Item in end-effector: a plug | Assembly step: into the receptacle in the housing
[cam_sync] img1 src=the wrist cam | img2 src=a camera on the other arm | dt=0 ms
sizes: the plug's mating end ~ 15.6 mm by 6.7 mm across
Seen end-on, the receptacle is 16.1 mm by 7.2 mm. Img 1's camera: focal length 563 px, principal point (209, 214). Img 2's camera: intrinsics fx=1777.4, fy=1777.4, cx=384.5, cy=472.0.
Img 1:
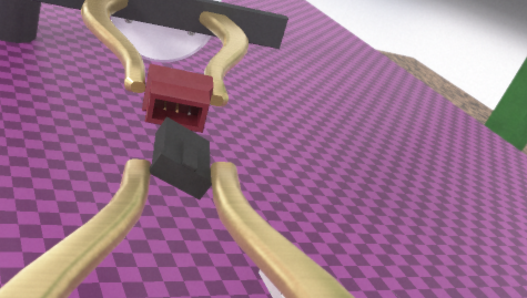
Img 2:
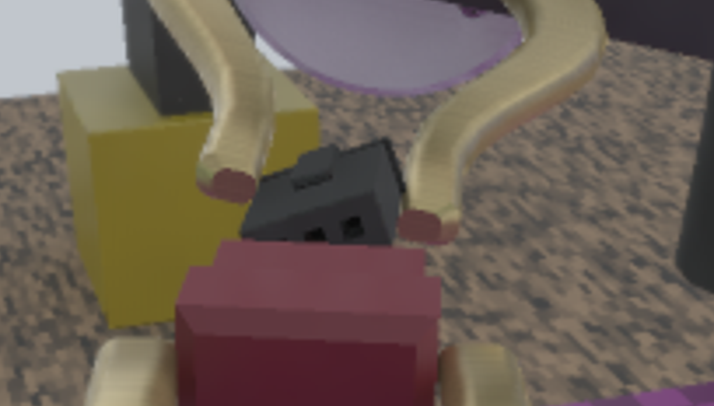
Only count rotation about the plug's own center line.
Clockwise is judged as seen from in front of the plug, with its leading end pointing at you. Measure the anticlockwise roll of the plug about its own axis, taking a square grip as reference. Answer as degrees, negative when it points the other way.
30.5
